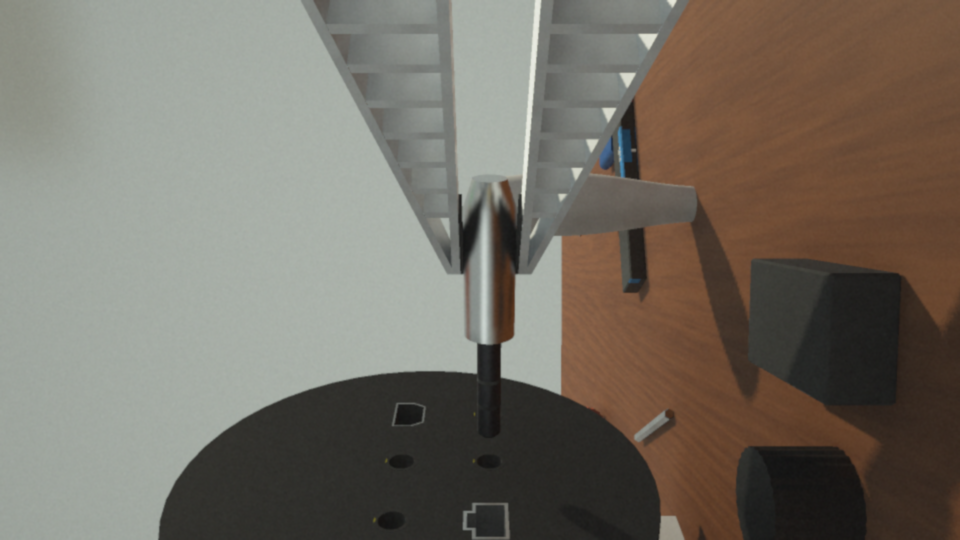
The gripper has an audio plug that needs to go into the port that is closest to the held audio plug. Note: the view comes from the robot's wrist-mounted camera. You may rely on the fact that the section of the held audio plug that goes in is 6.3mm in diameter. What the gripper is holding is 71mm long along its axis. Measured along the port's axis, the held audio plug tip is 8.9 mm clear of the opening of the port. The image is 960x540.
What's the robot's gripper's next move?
It's lined up and straight, so guide it straight in.
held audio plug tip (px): [488, 433]
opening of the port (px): [489, 461]
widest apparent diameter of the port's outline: 25 px
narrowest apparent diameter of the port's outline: 14 px
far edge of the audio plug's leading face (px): [488, 429]
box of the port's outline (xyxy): [476, 454, 501, 468]
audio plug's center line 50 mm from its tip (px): [489, 260]
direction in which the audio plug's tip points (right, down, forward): [0.00, 0.94, 0.34]
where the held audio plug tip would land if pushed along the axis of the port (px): [488, 461]
